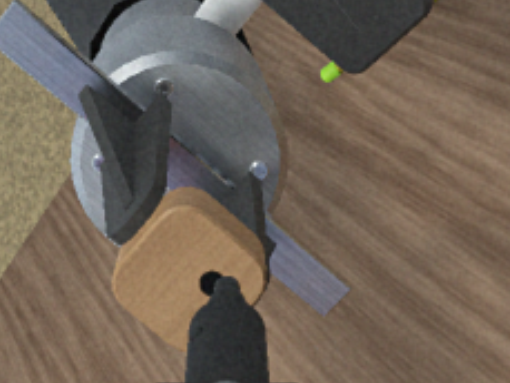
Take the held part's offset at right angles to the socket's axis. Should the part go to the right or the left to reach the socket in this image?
The left
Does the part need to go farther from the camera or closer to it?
Farther from the camera, by 5 mm.
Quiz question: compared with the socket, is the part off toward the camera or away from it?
Toward it
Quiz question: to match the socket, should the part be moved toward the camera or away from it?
Away from it
